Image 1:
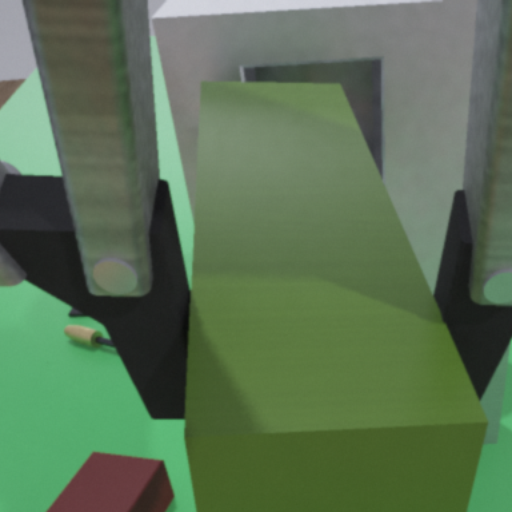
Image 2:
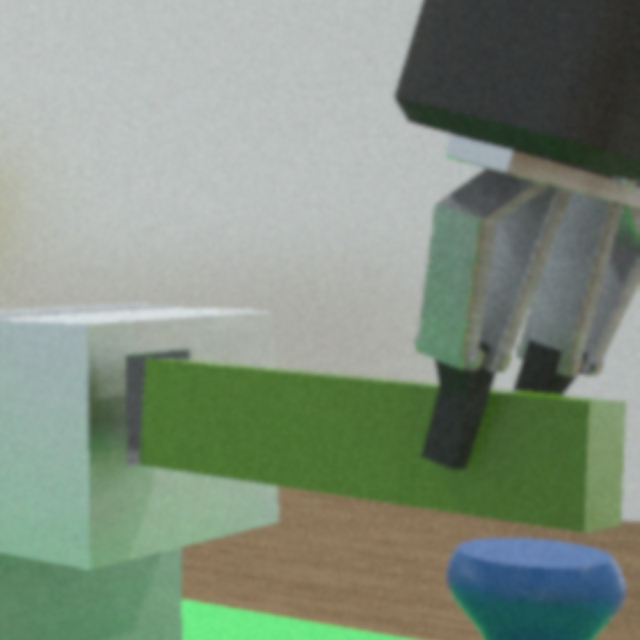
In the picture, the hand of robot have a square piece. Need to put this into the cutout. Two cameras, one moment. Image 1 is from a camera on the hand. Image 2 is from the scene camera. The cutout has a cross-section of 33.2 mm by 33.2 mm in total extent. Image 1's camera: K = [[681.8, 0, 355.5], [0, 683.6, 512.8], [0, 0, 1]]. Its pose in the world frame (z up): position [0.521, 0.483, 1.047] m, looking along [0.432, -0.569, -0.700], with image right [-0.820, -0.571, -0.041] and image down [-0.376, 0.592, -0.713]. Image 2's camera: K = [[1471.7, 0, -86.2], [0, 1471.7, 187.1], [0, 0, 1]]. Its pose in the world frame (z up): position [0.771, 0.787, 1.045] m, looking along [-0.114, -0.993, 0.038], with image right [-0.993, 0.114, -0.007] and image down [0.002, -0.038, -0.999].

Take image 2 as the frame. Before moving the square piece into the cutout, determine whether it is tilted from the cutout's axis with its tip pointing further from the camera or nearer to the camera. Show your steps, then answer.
If it were straight, the square piece would be seen about 54° from end-on
It's seen about 60° from end-on
Its tail end leans 60 - 54 = 6° further from the camera, so its tip points nearer to the camera
Answer: Nearer

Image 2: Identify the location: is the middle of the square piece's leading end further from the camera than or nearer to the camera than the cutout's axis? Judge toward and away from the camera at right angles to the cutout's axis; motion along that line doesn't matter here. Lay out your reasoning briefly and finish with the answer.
Image 2: tip at [169, 411], cutout at [159, 406]
Image 1: tip at [273, 156], cutout at [317, 140]
Let g be the gap along the axis, d the offset away from image 2's camera, and s the offset downward in image 2
s ≈ 1.2 mm
In image 2 it looks 3.0 mm out along the axis: 0.81 g + 0.59 d = 3.0
In image 1 it looks -10.8 mm across the axis (right is positive): 0.99 d - 0.1 s = -10.8
Solving: g = 11.6 mm, d = -10.8 mm
Answer: Nearer

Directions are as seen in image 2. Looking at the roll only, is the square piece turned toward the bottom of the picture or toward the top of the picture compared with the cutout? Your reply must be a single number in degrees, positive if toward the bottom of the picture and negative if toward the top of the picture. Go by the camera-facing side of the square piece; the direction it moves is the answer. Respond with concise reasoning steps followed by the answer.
Across its tip, its midline runs from [166, 463] to [172, 359]
Matched to the cutout, that would run from [168, 463] to [170, 359]
So it's rolled about 5° toward the top of the picture
Answer: -5

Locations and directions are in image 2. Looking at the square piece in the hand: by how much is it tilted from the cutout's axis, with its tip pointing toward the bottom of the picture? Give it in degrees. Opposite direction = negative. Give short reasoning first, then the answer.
Tip at [169, 411]
50 mm back along its center line: [324, 430]
If it were straight, that would be at [316, 425]
The difference has a component of 4.6 px toward the bottom of the picture
At about 3.59 px/mm, that's 4.6 / 3.59 = 1.3 mm
Its tail end leans asin(1.3 / 50) = 1° that way, so its tip points toward the top of the picture
Answer: -1

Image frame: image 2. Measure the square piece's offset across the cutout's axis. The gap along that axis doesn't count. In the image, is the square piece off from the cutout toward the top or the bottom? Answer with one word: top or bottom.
bottom

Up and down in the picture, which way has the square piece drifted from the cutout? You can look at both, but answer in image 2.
Down
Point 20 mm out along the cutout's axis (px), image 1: [318, 166]
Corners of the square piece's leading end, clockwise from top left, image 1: [201, 81], [340, 83], [336, 220], [214, 221]
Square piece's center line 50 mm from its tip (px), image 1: [289, 249]
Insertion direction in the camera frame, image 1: [-0.05, -0.70, 0.71]
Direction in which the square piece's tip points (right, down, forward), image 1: [-0.14, -0.72, 0.68]
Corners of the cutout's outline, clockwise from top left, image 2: [126, 356], [189, 350], [191, 453], [128, 465]
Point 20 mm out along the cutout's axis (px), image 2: [213, 411]
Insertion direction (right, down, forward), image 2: [-0.70, 0.03, 0.71]
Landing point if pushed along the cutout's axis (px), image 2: [138, 408]
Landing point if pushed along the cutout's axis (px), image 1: [275, 141]

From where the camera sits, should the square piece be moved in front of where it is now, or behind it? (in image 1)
in front

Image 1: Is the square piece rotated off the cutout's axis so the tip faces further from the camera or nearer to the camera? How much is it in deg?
Nearer, 1°
